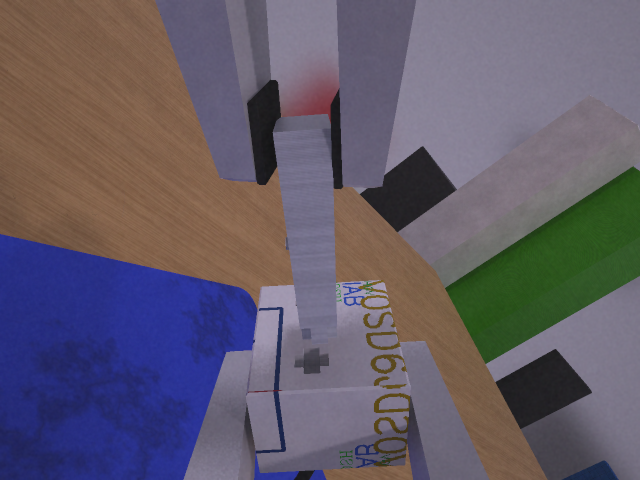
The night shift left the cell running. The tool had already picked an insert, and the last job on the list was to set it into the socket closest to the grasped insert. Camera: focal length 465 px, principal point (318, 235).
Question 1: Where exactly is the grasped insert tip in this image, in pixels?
(319, 334)
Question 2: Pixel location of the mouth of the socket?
(311, 360)
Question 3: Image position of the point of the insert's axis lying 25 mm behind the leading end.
(311, 238)
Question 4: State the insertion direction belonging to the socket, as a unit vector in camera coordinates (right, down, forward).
[0.05, 0.86, 0.51]
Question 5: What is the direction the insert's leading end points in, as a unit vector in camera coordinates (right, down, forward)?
[0.07, 0.91, 0.40]
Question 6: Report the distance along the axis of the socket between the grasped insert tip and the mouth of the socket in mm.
6.2 mm
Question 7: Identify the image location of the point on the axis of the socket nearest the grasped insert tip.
(310, 341)
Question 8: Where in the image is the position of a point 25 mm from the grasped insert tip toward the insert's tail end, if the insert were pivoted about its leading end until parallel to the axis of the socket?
(313, 245)
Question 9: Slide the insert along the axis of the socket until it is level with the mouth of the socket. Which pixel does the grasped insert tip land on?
(320, 353)
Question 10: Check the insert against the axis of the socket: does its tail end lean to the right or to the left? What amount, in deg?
0.7 degrees left
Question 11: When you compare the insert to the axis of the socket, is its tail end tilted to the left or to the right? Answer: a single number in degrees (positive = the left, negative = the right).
+0.7
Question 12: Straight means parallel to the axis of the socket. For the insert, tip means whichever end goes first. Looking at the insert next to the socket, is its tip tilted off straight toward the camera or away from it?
Its tip is tilted off toward the camera.
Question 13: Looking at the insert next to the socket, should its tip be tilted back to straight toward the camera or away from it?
Its tip should be tilted back away from the camera.
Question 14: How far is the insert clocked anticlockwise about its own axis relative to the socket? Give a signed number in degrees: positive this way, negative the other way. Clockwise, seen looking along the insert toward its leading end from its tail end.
+0.6
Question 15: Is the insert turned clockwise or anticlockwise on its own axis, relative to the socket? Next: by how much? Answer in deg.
0.6 degrees anticlockwise
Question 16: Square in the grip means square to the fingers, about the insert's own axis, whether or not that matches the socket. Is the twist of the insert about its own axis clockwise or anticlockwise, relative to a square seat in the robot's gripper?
Anticlockwise
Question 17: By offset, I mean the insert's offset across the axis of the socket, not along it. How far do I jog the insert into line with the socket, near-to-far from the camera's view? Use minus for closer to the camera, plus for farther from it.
-2.2 mm
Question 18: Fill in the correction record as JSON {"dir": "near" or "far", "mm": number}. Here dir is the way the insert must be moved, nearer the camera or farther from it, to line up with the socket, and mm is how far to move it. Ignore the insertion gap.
{"dir": "near", "mm": 2.2}
